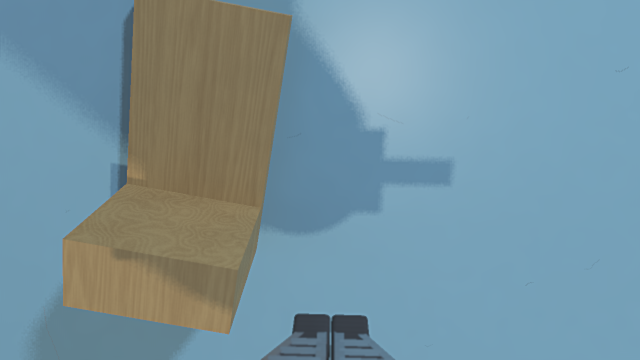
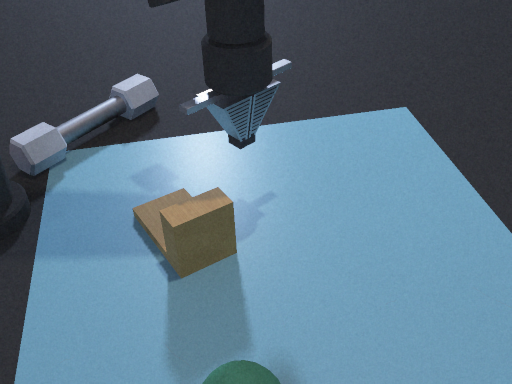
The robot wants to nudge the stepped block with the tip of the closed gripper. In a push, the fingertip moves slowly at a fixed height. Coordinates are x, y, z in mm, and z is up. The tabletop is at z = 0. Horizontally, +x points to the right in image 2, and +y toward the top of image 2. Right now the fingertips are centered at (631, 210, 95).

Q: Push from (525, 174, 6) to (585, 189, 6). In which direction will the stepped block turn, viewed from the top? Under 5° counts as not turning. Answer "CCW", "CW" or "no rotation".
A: CW
